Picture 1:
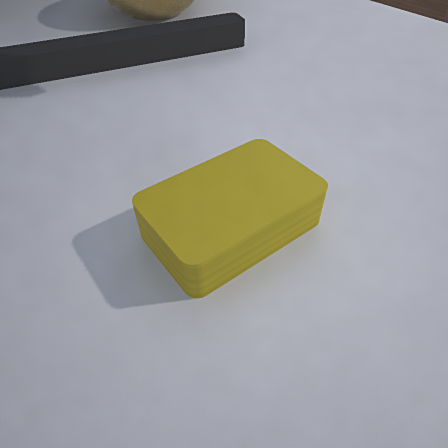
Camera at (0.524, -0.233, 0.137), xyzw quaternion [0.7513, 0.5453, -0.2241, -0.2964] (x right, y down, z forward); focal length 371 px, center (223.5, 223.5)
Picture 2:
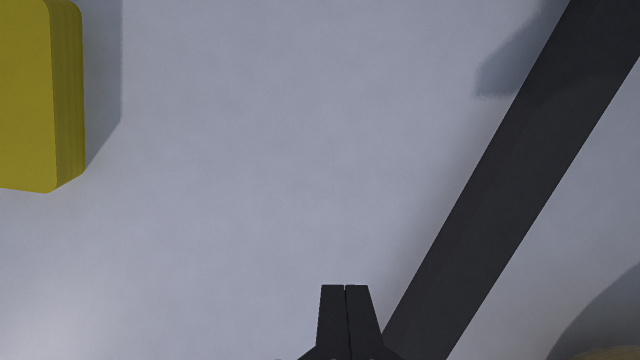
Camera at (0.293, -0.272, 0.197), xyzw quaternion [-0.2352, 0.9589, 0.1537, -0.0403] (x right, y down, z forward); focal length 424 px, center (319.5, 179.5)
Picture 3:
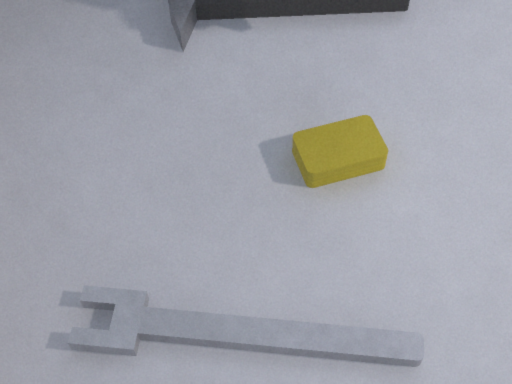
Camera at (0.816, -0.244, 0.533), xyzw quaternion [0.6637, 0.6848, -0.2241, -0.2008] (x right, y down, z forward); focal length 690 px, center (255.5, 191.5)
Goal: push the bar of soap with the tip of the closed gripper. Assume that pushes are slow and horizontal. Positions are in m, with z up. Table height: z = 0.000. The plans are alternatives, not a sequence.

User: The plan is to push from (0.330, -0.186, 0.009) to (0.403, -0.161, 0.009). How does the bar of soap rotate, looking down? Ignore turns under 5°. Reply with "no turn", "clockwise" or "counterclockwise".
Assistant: clockwise

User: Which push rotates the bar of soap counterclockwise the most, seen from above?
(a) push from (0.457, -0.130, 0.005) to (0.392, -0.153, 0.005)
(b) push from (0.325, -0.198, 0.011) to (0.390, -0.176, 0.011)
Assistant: (a)

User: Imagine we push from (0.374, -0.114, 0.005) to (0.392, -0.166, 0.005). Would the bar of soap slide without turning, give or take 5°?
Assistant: Yes.
